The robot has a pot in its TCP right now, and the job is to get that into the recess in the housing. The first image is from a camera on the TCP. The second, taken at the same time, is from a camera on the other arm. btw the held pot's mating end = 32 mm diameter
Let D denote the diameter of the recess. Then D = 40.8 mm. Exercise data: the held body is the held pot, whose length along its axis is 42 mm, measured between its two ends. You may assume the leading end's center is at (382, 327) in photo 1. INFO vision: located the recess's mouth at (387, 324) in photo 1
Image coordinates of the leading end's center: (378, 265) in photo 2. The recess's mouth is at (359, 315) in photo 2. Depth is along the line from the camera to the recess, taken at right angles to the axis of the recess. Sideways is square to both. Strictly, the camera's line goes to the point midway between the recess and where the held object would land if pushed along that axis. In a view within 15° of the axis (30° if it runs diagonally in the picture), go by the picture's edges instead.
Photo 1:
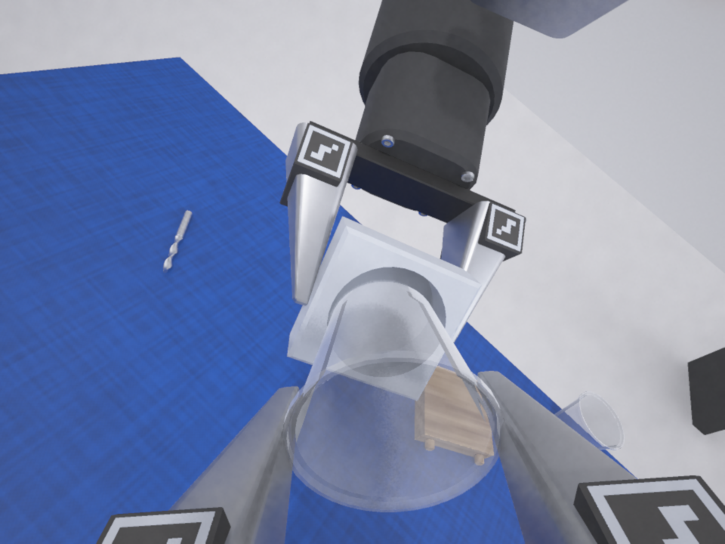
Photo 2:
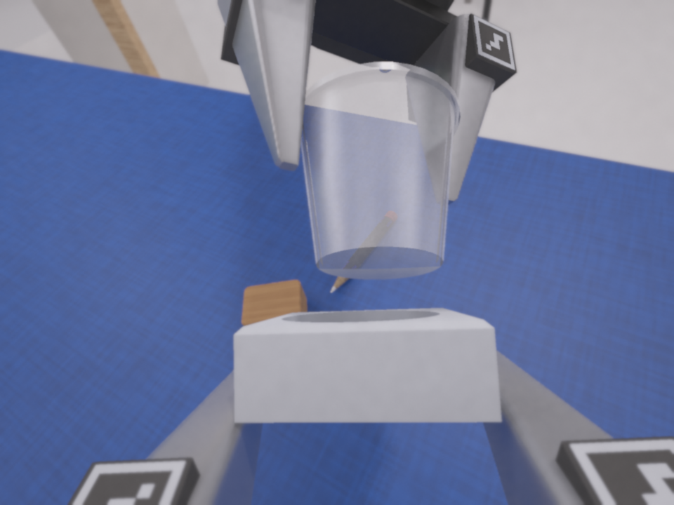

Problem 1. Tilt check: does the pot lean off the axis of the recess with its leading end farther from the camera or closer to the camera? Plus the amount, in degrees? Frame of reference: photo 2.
closer, 11°
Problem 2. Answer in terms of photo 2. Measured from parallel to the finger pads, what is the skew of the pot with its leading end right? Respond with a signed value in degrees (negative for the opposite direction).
0
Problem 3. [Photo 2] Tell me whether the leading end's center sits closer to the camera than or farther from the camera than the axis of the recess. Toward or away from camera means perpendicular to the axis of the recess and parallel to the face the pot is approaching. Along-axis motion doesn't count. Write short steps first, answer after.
Photo 2: leading end at (378, 265), recess at (359, 315)
Photo 1: leading end at (382, 327), recess at (387, 324)
Let g be the gap along the axis, d the offset away from photo 2's camera, and s the offset to the right in photo 2
s ≈ 5.4 mm
In photo 2 it looks 12.4 mm out along the axis: 1.0 g + 0.07 d = 12.4
In photo 1 it looks -1.7 mm across the axis (right is positive): -0.7 d - 0.71 s = -1.7
Solving: g = 12.6 mm, d = -3.0 mm
=> closer
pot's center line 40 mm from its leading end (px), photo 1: (392, 436)
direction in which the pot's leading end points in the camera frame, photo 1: [-0.01, -0.46, 0.89]
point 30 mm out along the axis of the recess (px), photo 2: (355, 203)
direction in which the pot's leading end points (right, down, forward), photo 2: [-0.01, 0.96, -0.29]
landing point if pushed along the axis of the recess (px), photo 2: (381, 315)
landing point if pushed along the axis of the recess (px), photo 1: (376, 311)
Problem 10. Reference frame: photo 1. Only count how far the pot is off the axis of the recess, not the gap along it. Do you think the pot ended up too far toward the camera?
Yes
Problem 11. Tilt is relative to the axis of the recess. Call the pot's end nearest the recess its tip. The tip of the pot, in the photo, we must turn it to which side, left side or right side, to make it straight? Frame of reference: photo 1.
left
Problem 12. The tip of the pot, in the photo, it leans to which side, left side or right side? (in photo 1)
right
